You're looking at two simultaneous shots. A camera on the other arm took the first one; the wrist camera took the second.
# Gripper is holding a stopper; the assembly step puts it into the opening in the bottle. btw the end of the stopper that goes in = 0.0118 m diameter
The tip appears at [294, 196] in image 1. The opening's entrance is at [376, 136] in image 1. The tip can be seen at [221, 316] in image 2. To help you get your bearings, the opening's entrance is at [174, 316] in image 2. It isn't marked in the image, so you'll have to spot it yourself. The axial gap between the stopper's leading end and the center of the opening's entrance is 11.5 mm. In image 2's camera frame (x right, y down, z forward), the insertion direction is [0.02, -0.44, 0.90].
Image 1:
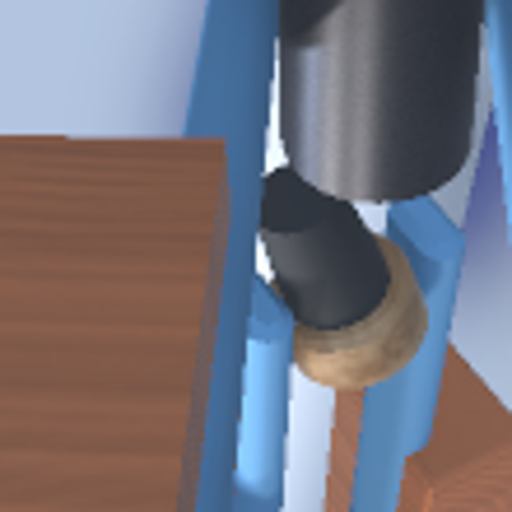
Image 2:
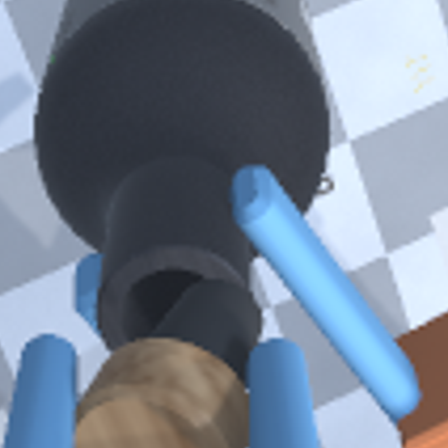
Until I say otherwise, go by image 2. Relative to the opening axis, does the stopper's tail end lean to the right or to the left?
Left

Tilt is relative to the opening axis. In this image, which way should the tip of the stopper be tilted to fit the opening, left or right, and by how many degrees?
Left, 16 degrees

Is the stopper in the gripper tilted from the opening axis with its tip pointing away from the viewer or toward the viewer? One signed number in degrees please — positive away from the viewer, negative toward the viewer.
-4

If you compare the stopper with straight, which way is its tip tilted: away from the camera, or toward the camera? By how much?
Toward the camera, 4 degrees

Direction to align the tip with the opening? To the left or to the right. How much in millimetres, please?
5 mm left

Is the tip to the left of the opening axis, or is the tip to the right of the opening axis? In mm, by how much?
5 mm right

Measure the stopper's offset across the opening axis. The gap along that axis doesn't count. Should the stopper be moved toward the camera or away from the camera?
away from the camera

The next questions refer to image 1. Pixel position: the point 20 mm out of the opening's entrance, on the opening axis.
[370, 272]

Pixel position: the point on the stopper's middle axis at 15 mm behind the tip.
[333, 278]

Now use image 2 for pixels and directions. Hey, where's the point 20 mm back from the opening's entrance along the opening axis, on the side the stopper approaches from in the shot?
[170, 410]

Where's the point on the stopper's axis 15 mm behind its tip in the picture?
[180, 396]

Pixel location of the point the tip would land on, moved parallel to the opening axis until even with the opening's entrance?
[220, 267]

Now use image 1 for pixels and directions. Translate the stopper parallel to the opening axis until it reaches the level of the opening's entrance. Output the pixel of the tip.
[294, 116]

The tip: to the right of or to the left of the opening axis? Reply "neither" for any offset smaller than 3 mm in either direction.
Left
